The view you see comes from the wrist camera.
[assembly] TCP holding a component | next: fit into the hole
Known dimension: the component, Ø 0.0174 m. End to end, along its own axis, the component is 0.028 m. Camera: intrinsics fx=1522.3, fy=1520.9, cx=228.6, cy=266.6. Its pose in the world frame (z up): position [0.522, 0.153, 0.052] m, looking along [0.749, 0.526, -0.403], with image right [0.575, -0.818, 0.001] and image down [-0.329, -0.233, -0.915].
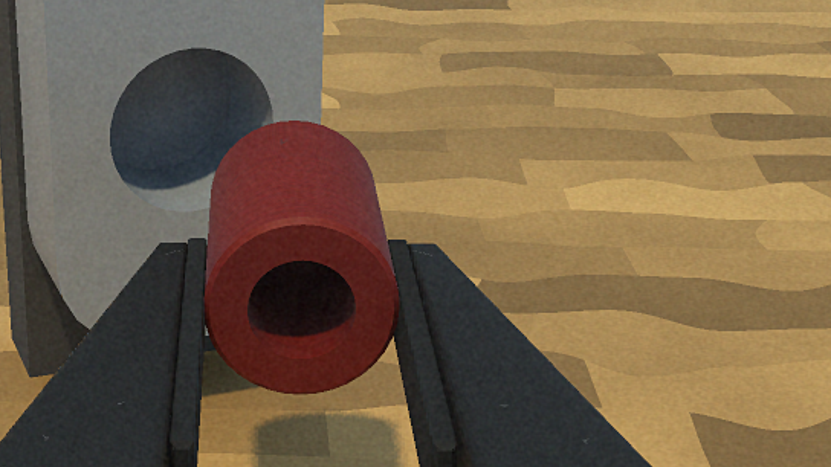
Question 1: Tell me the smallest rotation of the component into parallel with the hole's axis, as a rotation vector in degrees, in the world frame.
[0, 0, 19]

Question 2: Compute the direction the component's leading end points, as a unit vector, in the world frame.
[0.82, 0.57, -0.01]

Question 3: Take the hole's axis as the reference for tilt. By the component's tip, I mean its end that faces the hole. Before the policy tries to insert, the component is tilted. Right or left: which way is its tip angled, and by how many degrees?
Right, 19 degrees

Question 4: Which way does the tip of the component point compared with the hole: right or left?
Right

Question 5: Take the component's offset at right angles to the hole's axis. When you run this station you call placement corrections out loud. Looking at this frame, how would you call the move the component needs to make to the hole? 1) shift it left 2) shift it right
1

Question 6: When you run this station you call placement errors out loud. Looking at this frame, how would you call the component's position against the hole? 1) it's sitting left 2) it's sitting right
2

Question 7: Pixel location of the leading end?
(293, 199)

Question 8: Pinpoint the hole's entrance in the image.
(192, 131)

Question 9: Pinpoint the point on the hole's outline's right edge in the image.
(273, 122)

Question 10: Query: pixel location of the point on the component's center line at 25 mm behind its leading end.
(300, 298)

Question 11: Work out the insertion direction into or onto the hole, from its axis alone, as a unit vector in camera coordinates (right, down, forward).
[-0.32, -0.38, 0.87]

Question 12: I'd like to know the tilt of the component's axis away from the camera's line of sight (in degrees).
21°

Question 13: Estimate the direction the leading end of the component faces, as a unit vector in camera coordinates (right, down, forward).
[0.01, -0.40, 0.92]

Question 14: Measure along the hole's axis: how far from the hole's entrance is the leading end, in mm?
24.3 mm

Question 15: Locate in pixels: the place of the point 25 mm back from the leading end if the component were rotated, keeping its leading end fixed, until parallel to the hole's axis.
(390, 294)

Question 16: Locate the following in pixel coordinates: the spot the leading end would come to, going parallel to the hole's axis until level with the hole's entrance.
(221, 129)

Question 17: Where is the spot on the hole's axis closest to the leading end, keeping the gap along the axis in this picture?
(261, 202)
